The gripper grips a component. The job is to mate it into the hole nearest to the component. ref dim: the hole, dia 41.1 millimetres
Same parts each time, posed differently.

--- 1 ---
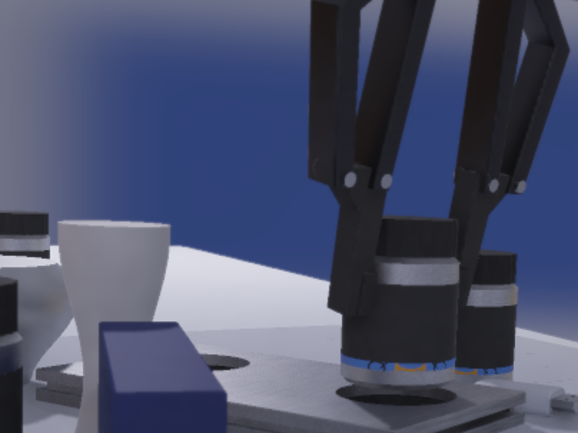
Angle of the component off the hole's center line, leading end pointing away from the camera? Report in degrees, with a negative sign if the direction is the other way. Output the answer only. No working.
0
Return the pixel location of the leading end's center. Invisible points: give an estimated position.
[397, 380]
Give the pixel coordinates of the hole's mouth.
[396, 393]
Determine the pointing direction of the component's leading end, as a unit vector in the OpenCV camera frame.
[-0.05, 0.99, 0.12]

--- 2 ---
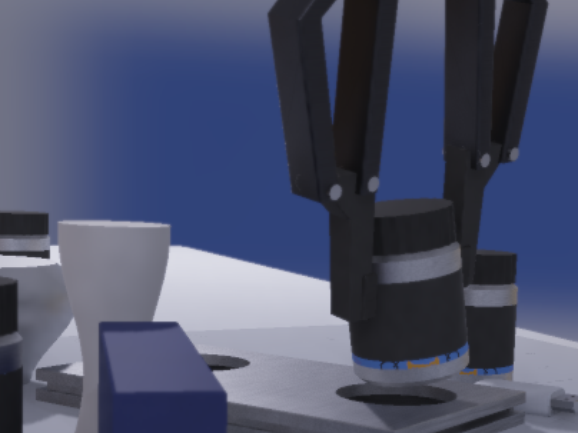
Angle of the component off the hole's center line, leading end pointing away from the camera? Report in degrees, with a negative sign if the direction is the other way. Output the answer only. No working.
+7
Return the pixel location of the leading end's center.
[412, 370]
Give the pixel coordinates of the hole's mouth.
[396, 393]
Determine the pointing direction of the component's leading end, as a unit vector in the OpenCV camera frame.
[0.08, 0.97, 0.25]

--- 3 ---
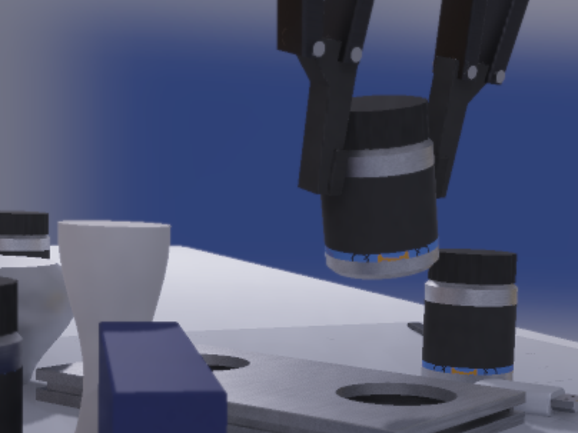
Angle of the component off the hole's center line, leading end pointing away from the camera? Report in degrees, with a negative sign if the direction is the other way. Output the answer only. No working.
+12
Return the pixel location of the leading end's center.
[383, 264]
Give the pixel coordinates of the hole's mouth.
[396, 393]
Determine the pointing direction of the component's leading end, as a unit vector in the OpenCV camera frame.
[0.05, 0.94, 0.33]

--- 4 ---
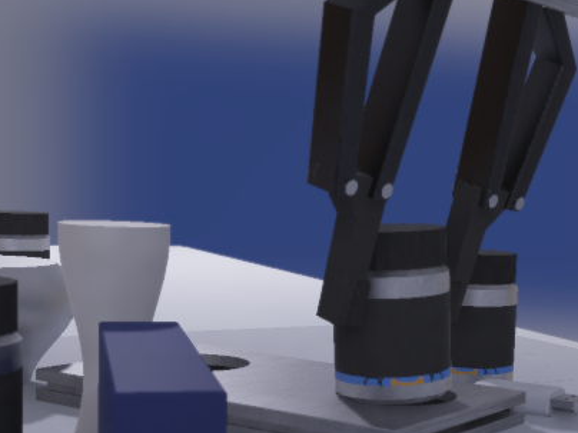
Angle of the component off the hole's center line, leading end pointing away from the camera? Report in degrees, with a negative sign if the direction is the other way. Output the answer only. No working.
+2
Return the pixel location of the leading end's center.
[393, 392]
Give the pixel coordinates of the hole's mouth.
[396, 393]
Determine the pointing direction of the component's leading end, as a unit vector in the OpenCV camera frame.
[0.01, 0.99, 0.16]

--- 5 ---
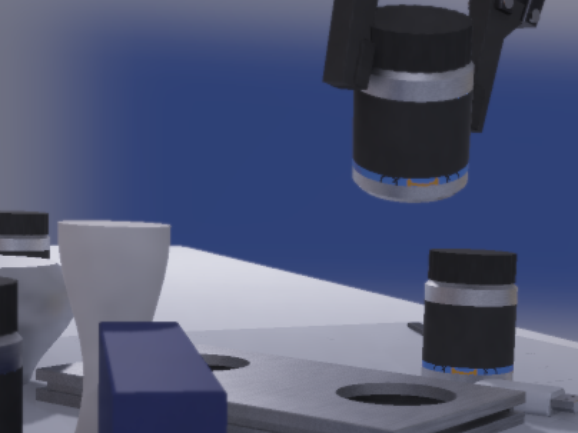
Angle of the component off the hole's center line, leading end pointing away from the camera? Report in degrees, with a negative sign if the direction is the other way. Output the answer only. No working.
+22
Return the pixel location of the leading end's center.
[409, 182]
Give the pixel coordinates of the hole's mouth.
[396, 393]
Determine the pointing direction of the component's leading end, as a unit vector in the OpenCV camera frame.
[-0.05, 0.87, 0.48]

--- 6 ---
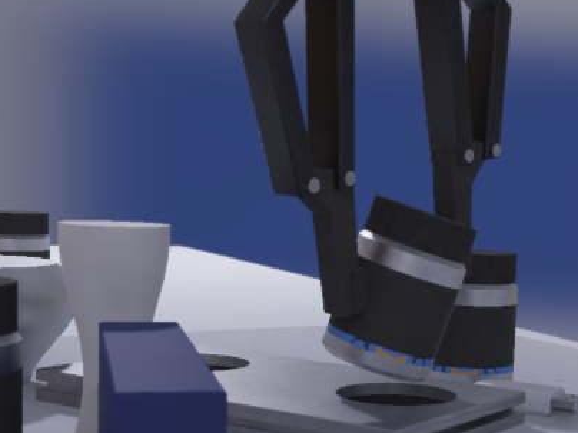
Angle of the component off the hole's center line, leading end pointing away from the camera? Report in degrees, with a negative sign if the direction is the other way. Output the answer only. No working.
0
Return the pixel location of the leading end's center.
[373, 364]
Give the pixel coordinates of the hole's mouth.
[396, 393]
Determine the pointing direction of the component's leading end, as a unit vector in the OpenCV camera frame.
[-0.33, 0.94, 0.10]

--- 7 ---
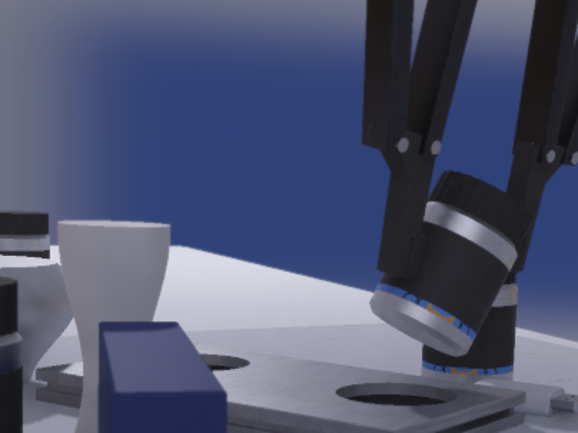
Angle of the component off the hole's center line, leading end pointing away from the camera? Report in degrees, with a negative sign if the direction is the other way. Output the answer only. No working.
-15
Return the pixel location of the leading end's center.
[415, 333]
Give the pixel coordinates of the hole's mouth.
[396, 393]
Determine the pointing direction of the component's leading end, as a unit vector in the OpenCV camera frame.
[-0.46, 0.88, -0.14]
